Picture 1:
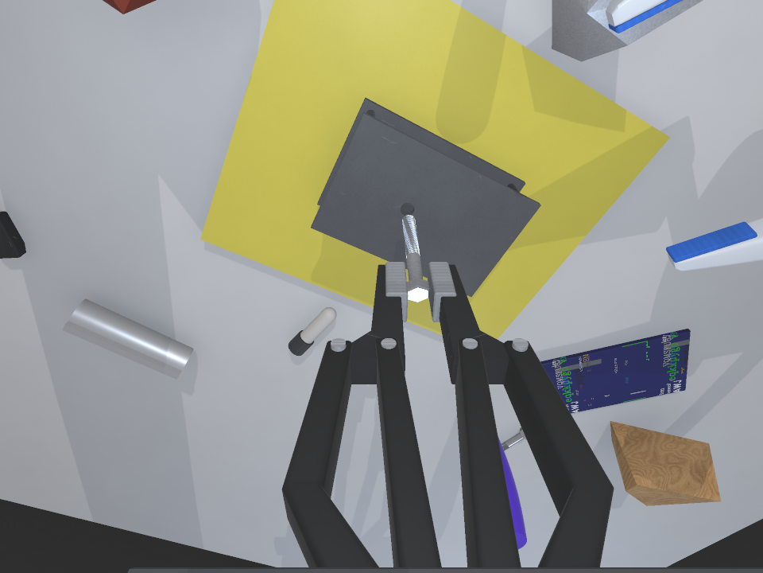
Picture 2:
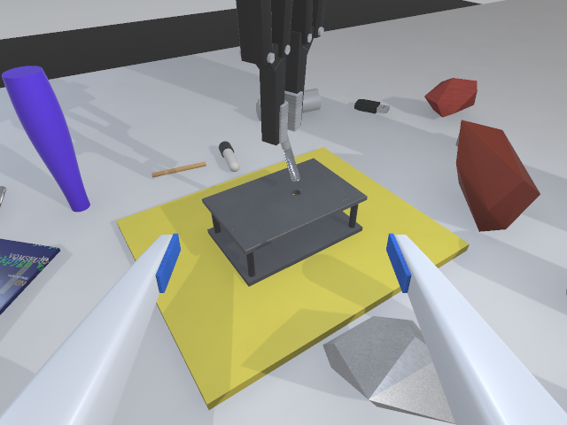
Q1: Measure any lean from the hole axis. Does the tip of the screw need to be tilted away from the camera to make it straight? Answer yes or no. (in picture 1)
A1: yes

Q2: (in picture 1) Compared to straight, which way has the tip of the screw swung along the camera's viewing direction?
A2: Toward the camera
